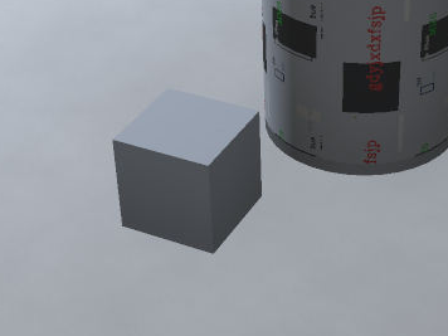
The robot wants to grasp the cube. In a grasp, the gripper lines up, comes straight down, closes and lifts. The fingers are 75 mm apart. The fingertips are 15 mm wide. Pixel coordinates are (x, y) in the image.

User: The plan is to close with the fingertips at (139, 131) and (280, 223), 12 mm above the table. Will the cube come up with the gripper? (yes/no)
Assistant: yes
